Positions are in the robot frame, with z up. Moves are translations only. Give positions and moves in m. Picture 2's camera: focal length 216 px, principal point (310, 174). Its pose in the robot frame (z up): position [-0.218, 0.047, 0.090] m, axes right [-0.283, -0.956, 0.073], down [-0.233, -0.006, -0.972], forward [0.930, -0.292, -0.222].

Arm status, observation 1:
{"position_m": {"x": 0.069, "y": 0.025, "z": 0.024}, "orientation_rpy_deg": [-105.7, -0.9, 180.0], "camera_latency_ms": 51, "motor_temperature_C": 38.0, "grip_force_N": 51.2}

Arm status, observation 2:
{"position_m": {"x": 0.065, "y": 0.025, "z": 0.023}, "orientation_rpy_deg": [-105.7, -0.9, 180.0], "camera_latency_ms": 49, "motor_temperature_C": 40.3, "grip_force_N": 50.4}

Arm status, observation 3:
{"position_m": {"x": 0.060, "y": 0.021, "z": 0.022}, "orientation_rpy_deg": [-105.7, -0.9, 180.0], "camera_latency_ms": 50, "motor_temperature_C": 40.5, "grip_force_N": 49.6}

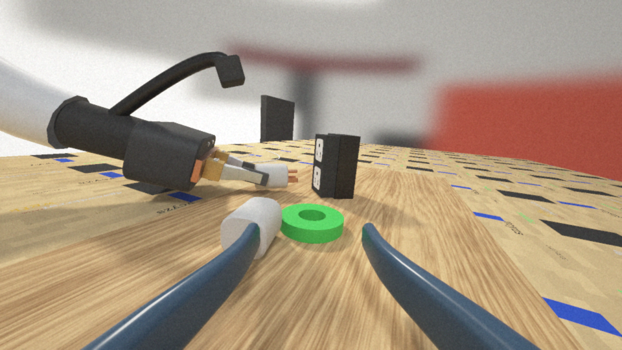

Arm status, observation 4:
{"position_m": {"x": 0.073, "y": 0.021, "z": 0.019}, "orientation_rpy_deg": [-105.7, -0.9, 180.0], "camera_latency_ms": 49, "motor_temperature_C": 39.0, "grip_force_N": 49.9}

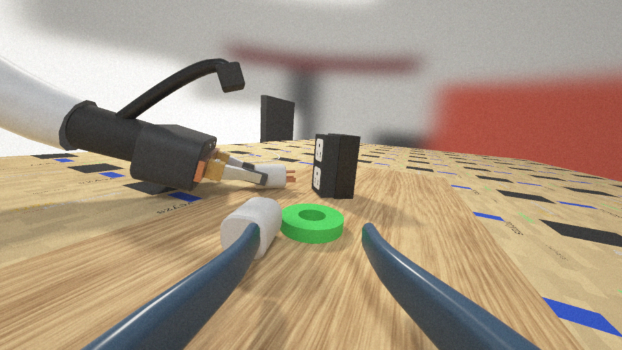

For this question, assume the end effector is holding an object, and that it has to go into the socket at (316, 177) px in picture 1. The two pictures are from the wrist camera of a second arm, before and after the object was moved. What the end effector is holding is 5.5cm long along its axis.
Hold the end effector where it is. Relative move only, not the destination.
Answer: {"x": 0.000, "y": 0.000, "z": 0.000}
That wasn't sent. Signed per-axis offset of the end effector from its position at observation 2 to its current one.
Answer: {"x": 0.008, "y": -0.004, "z": -0.004}
